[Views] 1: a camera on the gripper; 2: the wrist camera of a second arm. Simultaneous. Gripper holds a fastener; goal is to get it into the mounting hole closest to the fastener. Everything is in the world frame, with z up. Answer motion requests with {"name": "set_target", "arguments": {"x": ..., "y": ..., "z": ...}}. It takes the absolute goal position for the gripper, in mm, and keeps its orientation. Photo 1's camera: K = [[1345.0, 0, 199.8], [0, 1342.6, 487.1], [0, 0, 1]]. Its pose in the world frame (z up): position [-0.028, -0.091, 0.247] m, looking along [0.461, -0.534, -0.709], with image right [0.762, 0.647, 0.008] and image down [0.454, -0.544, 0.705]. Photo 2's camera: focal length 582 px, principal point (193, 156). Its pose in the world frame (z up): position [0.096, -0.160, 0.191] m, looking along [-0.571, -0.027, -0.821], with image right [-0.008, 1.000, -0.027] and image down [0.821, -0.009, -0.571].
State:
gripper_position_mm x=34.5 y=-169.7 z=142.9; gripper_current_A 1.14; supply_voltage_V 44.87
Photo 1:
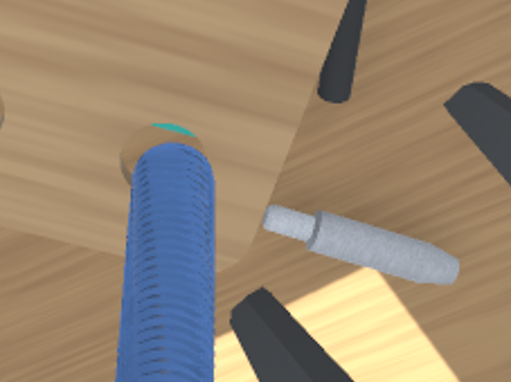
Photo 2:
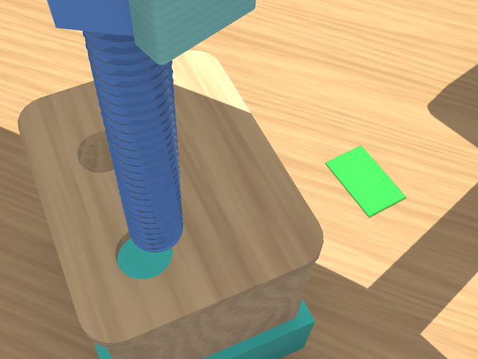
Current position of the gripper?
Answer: x=34.5 y=-169.7 z=142.9
